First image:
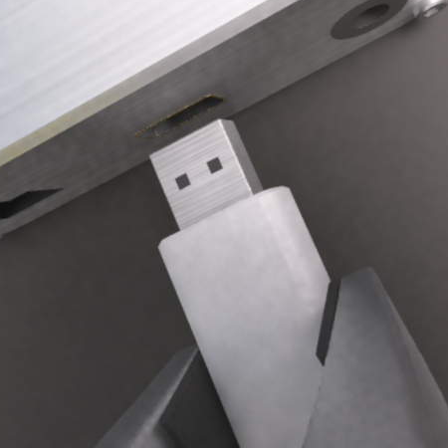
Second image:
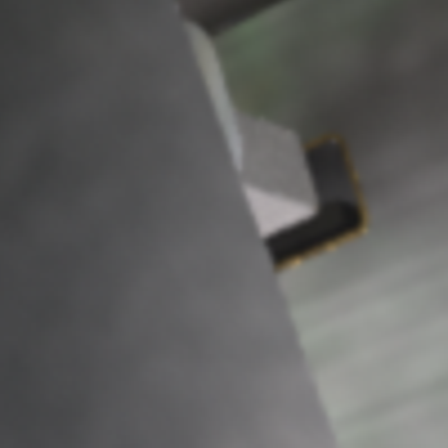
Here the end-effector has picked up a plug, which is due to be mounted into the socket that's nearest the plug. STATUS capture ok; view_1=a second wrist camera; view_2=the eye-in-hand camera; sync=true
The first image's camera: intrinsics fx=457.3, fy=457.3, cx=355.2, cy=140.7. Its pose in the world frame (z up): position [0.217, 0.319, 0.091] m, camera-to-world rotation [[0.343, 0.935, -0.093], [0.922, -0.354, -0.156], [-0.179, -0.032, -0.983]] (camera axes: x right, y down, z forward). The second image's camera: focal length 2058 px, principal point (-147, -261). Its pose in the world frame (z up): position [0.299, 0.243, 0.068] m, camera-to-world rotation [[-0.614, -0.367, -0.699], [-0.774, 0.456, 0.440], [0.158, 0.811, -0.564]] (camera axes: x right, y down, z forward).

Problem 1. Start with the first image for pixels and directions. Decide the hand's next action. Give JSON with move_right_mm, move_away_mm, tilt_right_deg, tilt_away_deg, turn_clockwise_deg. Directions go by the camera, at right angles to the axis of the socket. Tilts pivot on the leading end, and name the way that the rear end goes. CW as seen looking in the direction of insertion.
{"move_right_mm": -0.2, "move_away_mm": 0.0, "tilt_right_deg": 0, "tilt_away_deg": 0, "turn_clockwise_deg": 0}
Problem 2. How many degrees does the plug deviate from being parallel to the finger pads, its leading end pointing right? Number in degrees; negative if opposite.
0
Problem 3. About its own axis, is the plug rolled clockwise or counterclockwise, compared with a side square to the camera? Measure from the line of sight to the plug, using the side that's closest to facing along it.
Counterclockwise
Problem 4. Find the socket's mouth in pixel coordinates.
(181, 117)
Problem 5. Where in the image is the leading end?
(191, 137)
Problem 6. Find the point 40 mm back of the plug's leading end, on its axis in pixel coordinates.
(305, 402)
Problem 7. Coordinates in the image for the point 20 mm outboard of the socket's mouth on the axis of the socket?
(236, 244)
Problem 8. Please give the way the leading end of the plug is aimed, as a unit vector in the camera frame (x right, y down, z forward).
[-0.42, -0.90, 0.11]
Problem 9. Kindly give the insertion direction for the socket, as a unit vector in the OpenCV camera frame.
[-0.43, -0.90, 0.11]
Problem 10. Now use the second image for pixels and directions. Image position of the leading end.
(216, 213)
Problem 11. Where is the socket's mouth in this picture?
(254, 225)
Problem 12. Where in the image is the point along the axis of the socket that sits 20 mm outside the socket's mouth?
(21, 154)
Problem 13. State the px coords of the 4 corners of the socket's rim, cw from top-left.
(151, 223), (338, 135), (367, 227), (173, 312)
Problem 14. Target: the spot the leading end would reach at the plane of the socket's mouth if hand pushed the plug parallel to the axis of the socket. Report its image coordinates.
(251, 224)
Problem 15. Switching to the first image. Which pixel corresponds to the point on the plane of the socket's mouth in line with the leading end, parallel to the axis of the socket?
(182, 116)
